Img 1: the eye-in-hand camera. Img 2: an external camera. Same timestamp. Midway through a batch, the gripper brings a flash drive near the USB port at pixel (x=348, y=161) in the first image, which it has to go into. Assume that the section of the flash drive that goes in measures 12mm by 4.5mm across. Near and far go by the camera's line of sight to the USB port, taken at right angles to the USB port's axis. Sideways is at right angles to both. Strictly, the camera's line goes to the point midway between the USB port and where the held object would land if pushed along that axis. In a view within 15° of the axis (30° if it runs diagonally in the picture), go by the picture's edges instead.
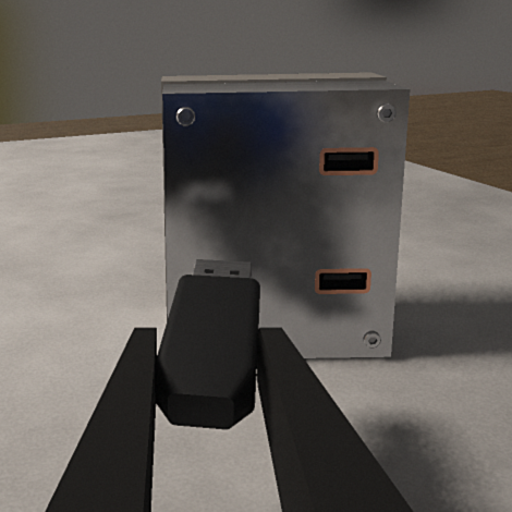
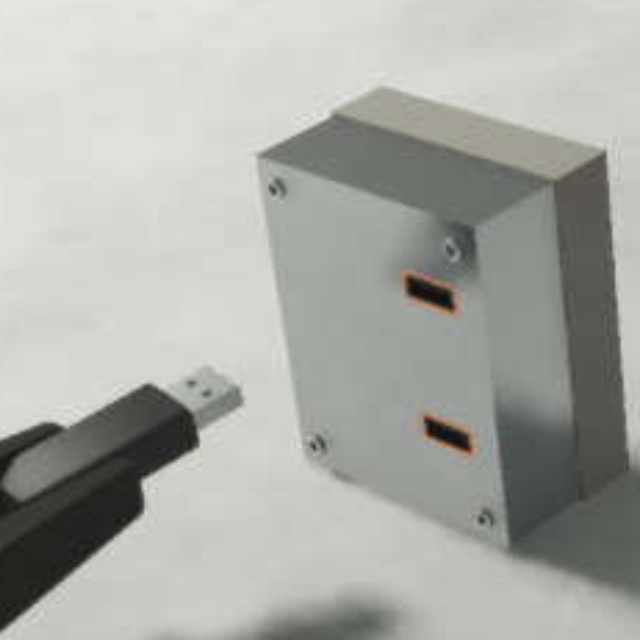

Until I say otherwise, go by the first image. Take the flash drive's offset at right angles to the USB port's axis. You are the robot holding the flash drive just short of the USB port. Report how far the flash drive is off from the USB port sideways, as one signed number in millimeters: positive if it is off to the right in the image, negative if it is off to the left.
-36.9 mm

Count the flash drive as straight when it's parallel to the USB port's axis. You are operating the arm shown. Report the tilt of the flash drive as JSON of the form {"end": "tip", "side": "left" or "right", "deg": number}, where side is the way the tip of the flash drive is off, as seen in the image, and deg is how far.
{"end": "tip", "side": "right", "deg": 9.4}

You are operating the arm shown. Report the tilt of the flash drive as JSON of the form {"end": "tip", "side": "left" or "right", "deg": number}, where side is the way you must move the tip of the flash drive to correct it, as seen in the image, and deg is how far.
{"end": "tip", "side": "left", "deg": 9.4}

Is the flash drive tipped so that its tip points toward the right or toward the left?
Its tip points toward the right.
